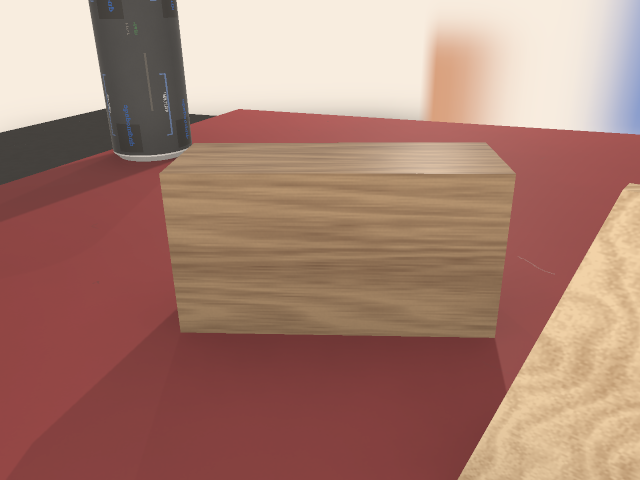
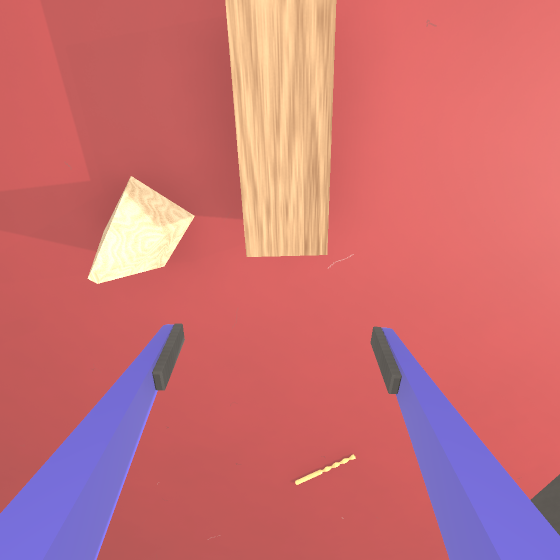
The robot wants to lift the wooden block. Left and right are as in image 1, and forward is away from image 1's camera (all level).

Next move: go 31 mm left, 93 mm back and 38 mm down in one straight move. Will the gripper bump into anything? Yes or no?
No
